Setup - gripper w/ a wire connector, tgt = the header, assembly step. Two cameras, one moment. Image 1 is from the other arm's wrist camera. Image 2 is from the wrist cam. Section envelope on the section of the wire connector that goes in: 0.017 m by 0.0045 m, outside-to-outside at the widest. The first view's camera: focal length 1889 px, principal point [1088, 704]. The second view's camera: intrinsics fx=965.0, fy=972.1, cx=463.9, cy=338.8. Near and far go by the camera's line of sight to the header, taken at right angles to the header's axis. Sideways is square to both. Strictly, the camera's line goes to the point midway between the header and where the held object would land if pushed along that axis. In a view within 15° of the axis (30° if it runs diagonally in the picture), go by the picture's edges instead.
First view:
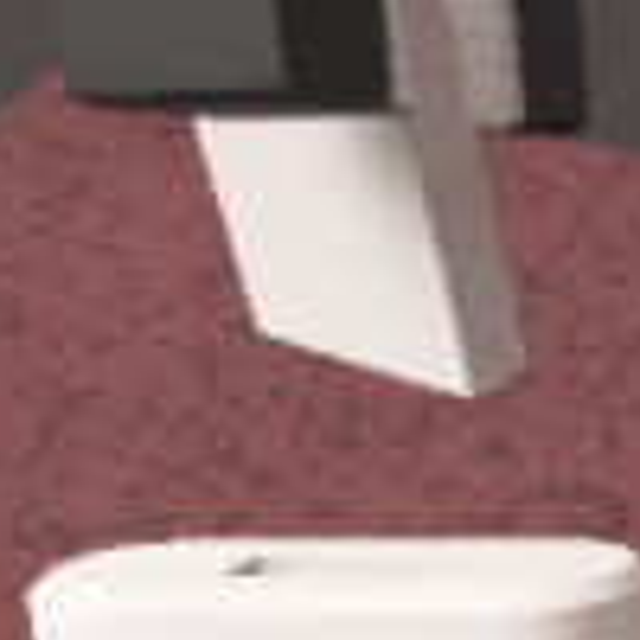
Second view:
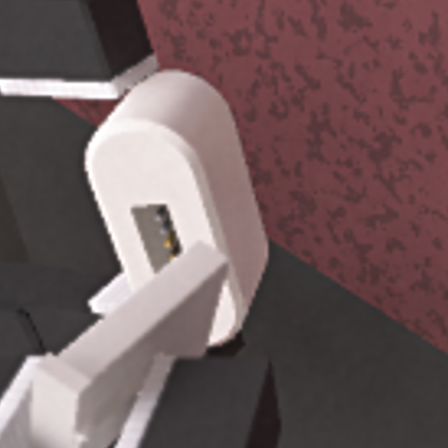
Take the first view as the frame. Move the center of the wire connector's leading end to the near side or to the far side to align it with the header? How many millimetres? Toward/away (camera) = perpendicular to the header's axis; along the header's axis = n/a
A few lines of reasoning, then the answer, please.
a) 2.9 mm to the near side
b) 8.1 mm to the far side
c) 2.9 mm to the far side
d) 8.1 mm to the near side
The first view: leading end at [392, 352], header at [392, 566]
The second view: leading end at [203, 297], header at [168, 264]
Let g be the gap along the axis, d the offset away from the first view's camera, and s the offset to the right in the first view
s ≈ 1.2 mm
In the first view it looks 12.2 mm out along the axis: 0.98 g + 0.21 d = 12.2
In the second view it looks 1.5 mm out along the axis: 0.61 g - 0.68 d + 0.4 s = 1.5
Solving: g = 10.7 mm, d = 8.1 mm
Final answer: d

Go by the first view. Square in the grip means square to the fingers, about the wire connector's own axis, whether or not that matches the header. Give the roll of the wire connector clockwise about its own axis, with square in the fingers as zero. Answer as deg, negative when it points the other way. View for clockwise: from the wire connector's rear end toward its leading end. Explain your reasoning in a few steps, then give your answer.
Across its leading end, its midline runs from [362, 368] to [420, 335]
Square in the fingers, that would run from [376, 371] to [406, 333]
So it's rolled about 23° clockwise
Final answer: 23

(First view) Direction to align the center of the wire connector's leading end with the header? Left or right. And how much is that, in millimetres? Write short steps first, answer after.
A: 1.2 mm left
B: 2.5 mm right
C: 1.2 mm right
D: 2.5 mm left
Leading end at [392, 352], header at [392, 566]
Gap along the axis ≈ 10.8 mm
Pushed straight in, it lands at [411, 535]
Its miss has a component of 22.3 px right
Scale that way ≈ 18.53 px/mm
Offset = 22.3 / 18.53 = 1.2 mm
Final answer: A

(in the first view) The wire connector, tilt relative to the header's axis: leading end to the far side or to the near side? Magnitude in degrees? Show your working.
If it were straight, the wire connector would be seen about 84° from end-on
It's seen about 64° from end-on
Its rear end leans 84 - 64 = 20° to the near side, so its leading end points to the far side
Final answer: 20° to the far side

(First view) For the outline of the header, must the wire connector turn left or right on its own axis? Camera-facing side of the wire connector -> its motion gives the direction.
right

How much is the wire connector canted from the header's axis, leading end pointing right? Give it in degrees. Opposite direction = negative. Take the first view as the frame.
8

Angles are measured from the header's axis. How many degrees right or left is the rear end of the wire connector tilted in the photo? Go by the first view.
8° left.
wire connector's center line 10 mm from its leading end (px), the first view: [348, 186]
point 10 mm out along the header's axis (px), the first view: [372, 383]
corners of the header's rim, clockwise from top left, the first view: [215, 576], [252, 556], [561, 556], [538, 576]
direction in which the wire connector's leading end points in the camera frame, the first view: [0.01, 0.78, 0.62]
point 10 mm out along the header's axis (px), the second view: [144, 309]
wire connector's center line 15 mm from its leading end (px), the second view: [119, 373]
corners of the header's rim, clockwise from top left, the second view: [129, 206], [166, 203], [205, 318], [170, 320]
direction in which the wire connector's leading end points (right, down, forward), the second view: [0.41, -0.57, 0.71]
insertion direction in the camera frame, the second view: [0.05, -0.60, 0.80]
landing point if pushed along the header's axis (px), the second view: [225, 249]

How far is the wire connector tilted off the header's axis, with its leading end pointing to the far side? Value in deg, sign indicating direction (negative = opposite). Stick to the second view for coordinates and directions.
-13

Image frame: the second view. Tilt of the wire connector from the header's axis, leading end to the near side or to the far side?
near side
